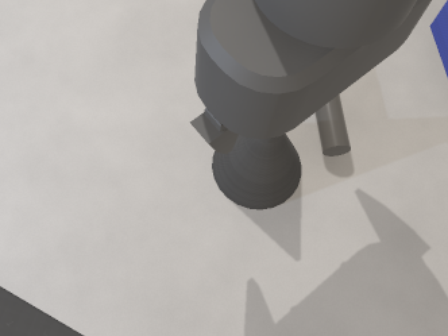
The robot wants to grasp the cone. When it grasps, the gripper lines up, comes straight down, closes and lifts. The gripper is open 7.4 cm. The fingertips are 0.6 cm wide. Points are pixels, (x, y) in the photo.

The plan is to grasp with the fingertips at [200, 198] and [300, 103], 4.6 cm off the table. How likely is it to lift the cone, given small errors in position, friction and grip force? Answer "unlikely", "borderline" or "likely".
likely
